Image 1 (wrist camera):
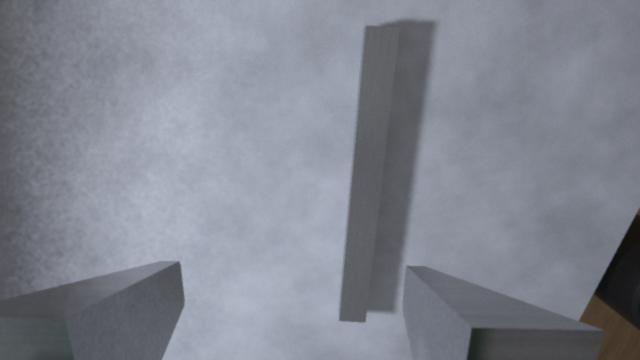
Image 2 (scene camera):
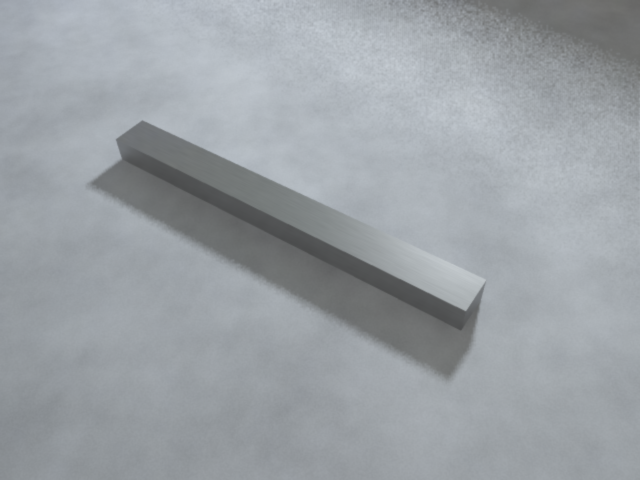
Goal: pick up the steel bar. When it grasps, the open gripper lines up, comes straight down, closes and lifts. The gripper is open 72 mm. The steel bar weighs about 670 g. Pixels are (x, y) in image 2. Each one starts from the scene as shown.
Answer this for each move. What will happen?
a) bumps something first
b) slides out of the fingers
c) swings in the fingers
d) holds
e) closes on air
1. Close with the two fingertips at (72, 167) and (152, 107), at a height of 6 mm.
e
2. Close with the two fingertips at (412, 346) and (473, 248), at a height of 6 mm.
c
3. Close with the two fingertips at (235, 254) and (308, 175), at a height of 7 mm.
d
